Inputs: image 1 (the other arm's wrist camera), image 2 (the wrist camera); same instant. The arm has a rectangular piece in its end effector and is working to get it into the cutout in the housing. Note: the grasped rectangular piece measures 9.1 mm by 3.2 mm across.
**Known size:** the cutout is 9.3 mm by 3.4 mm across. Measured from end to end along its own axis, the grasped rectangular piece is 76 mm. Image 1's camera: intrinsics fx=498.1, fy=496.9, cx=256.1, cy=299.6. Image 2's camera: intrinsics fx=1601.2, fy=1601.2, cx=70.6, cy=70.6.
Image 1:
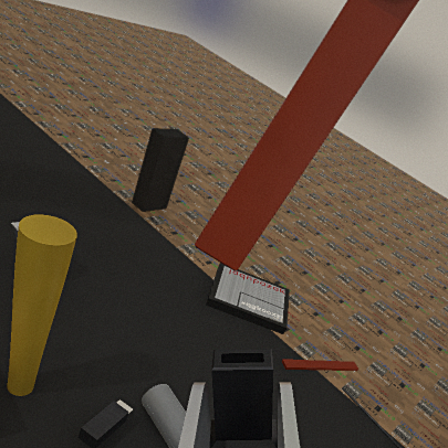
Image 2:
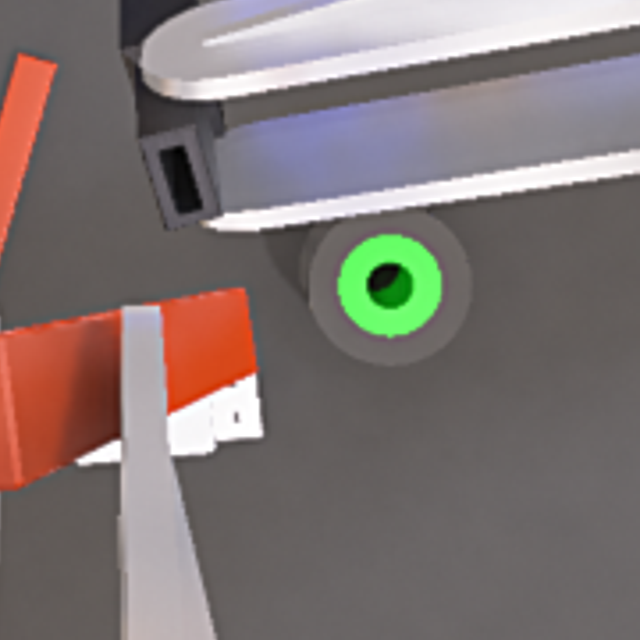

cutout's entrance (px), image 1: (242, 357)
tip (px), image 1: (215, 257)
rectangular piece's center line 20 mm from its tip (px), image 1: (276, 163)
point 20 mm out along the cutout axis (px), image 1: (241, 276)
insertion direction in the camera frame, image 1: [0.00, 0.86, 0.51]
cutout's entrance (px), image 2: (180, 180)
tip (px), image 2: (237, 332)
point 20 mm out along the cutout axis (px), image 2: (188, 272)
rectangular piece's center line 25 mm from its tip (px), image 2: (182, 350)
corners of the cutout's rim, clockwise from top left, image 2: (156, 150), (184, 143), (204, 209), (177, 216)
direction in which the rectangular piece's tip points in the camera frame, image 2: [0.29, 0.09, 0.95]
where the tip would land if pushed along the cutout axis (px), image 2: (221, 205)
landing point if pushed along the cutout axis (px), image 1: (220, 369)

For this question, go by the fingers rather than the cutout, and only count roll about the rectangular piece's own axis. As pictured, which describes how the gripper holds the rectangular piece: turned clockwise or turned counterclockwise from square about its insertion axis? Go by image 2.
It's held turned counterclockwise from square.

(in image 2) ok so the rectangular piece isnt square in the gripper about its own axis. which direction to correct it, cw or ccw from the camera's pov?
cw

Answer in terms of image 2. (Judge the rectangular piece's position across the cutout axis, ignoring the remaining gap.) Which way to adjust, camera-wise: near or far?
Near.

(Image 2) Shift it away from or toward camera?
Toward

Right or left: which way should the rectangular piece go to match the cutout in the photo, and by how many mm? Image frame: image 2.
Left, 4.5 mm

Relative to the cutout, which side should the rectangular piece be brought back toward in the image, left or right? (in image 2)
Left

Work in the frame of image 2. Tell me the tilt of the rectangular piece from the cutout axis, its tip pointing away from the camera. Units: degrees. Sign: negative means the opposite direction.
32

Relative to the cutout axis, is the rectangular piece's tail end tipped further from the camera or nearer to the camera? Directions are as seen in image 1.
further

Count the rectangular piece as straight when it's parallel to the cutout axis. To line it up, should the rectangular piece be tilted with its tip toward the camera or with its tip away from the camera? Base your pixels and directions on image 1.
Tilt it 7° with its tip away from the camera.
